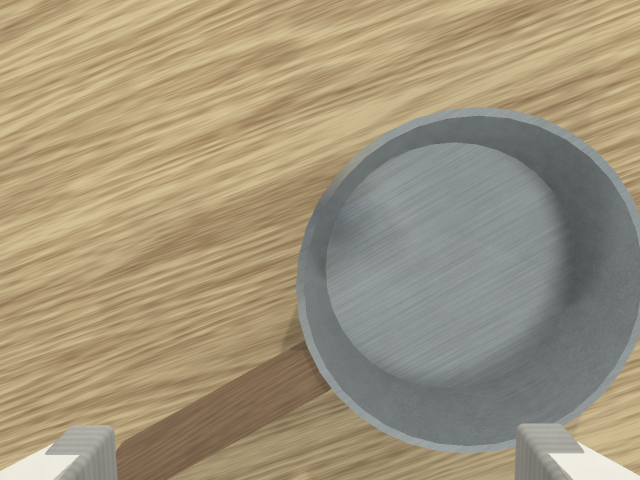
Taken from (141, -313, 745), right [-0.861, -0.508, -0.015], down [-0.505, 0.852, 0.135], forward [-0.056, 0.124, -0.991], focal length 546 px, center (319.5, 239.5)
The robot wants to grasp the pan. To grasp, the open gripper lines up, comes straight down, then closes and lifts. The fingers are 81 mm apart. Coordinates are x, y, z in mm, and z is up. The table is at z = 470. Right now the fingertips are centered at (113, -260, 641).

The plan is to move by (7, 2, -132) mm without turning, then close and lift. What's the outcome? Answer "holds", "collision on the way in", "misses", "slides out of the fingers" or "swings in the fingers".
swings in the fingers
